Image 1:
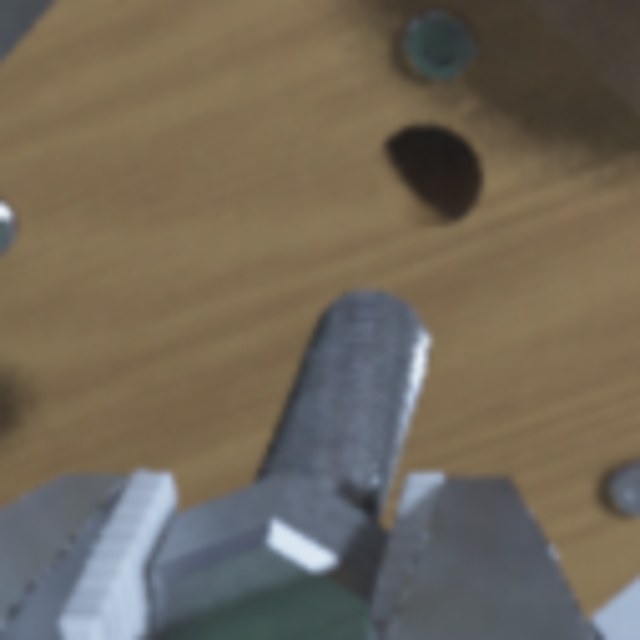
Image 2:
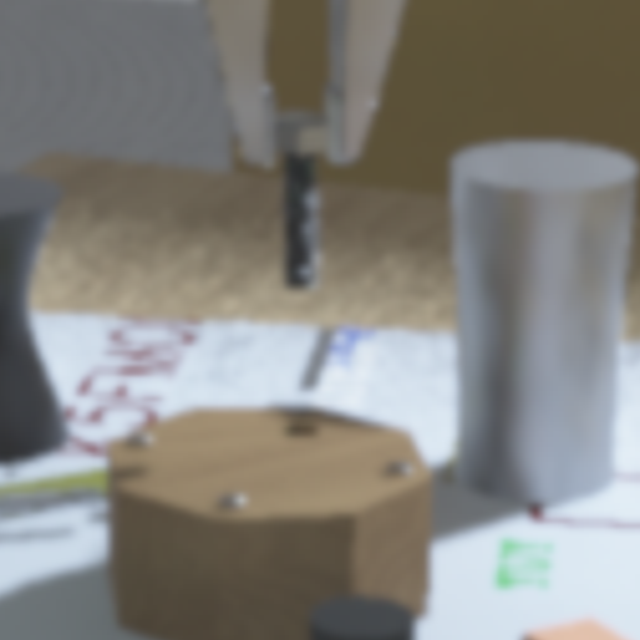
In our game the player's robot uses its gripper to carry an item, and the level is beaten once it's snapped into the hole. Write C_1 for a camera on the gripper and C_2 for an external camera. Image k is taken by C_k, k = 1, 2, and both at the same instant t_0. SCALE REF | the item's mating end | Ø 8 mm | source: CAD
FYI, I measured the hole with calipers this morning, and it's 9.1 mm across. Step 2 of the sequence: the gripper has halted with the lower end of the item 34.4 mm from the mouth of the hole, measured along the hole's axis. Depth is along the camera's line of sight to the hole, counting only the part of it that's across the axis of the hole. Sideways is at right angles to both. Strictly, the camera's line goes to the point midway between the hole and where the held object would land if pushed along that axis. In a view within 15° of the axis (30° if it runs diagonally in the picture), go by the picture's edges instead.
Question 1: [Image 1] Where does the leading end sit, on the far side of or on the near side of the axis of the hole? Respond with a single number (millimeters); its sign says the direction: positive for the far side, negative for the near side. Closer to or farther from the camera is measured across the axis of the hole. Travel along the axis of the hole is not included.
-1
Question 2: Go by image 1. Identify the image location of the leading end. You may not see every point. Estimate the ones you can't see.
[372, 339]
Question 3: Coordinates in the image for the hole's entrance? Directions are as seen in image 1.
[429, 176]
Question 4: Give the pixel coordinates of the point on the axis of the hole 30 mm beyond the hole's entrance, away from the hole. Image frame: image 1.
[385, 322]
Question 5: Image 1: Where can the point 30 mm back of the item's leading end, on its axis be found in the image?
[298, 556]
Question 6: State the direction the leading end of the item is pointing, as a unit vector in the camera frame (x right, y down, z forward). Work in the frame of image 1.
[-0.01, -0.54, 0.84]
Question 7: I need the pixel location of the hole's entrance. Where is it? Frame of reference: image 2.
[300, 430]
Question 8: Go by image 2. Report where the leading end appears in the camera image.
[300, 286]
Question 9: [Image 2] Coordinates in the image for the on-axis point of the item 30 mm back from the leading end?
[299, 158]
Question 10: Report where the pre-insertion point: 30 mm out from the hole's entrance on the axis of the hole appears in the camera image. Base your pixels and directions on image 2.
[301, 306]
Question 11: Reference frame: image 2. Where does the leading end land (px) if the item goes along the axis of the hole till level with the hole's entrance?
[298, 429]
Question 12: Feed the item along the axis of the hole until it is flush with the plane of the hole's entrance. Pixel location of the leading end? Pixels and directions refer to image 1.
[424, 168]
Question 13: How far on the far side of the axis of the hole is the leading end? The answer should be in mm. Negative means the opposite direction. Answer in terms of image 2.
1
